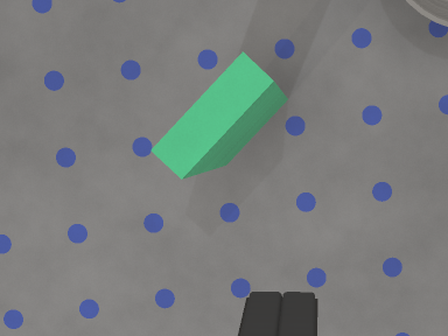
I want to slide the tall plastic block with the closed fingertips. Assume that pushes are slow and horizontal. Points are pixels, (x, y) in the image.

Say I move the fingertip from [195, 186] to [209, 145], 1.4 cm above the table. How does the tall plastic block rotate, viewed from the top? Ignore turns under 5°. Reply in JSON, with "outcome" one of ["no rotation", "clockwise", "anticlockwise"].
{"outcome": "clockwise"}
